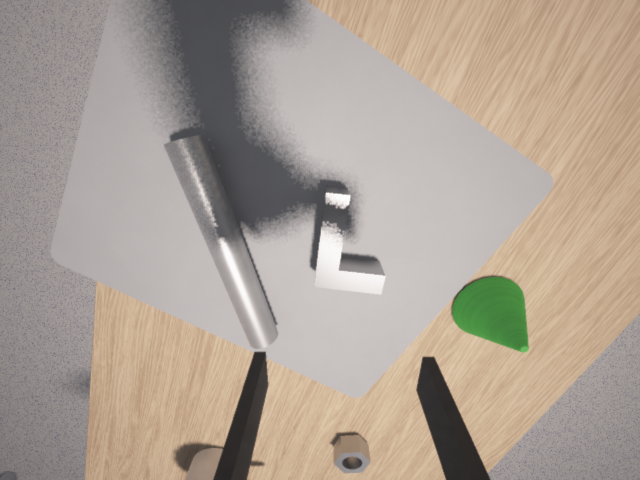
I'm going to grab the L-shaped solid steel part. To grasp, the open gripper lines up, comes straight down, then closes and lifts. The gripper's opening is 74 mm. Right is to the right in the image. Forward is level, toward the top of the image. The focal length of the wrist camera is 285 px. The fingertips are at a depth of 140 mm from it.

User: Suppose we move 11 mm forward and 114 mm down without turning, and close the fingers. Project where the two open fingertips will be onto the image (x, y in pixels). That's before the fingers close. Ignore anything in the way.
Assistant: (293, 251) and (380, 253)

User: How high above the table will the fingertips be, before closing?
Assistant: 18 mm

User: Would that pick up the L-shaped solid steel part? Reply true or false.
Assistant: true

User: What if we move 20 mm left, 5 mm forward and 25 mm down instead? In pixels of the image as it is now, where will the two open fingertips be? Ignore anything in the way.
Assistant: (240, 325) and (370, 329)

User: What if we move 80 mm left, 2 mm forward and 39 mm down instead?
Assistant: (152, 312) and (270, 315)

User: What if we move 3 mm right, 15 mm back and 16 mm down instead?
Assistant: (279, 364) and (411, 368)

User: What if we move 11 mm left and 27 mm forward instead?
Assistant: (239, 321) and (401, 325)
